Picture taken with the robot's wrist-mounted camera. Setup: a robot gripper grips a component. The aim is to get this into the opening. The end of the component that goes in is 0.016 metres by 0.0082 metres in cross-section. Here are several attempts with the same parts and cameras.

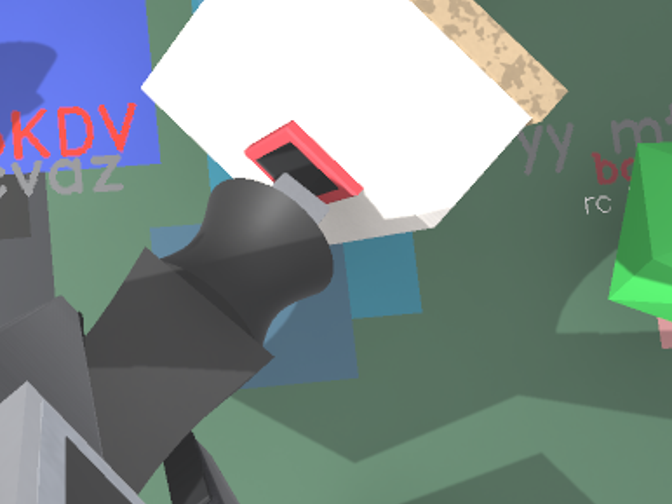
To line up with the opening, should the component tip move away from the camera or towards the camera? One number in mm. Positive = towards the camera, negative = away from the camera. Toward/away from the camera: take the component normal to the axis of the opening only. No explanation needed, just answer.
+2
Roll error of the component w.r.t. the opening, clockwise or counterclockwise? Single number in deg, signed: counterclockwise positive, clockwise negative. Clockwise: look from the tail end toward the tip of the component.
+13
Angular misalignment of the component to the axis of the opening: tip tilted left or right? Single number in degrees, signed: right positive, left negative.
-1
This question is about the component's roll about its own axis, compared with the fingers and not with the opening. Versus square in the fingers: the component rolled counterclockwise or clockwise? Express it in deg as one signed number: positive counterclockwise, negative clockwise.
+24
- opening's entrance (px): x=294, y=173

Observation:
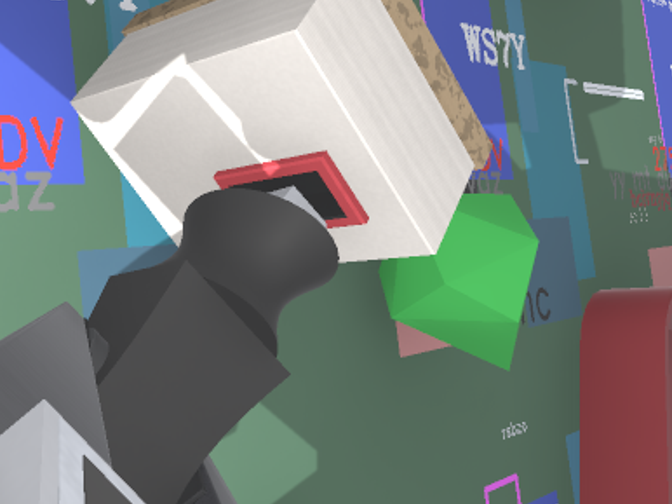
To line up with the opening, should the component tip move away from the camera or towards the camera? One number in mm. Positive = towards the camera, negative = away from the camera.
0
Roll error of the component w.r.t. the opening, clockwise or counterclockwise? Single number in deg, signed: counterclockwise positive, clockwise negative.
+12
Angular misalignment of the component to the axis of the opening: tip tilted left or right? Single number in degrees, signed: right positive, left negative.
+6
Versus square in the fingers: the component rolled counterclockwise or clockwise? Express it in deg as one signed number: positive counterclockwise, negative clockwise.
0
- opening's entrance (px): x=285, y=201

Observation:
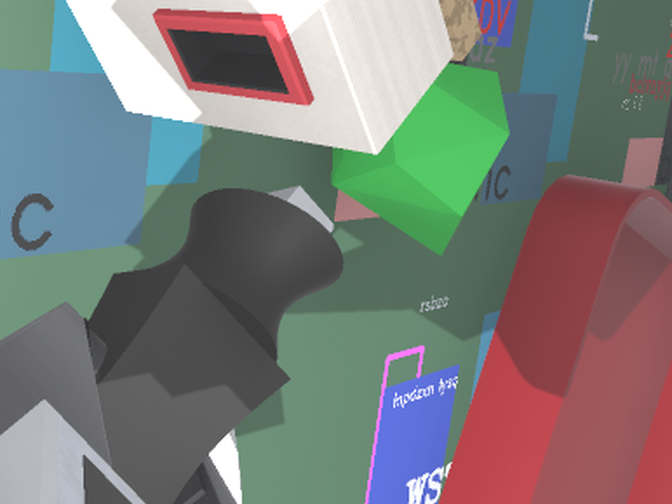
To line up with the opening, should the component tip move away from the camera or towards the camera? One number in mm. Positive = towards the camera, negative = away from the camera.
+21
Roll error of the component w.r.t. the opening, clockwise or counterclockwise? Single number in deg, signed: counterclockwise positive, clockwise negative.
+25
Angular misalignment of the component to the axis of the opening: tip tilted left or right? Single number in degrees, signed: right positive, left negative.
0
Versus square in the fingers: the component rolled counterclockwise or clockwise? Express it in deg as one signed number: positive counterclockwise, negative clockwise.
0
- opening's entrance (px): x=226, y=60

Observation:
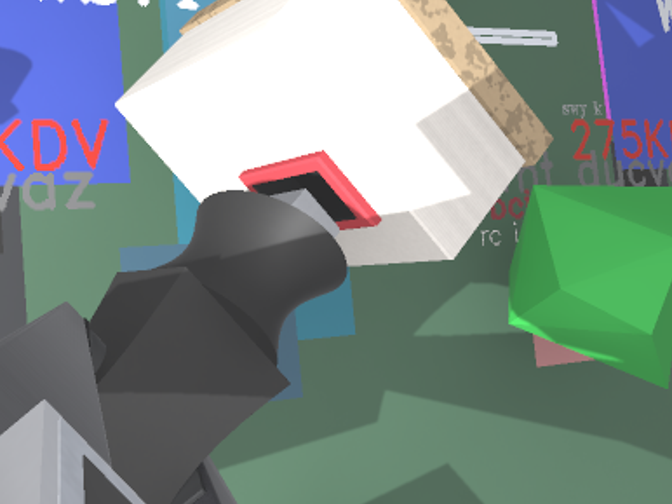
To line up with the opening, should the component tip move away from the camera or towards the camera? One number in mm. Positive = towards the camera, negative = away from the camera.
0
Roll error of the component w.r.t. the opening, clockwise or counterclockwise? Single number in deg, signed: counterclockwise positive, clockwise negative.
0
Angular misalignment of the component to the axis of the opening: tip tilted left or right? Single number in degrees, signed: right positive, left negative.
0
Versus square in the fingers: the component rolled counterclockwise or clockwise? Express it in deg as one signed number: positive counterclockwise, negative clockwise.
0
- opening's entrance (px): x=302, y=201
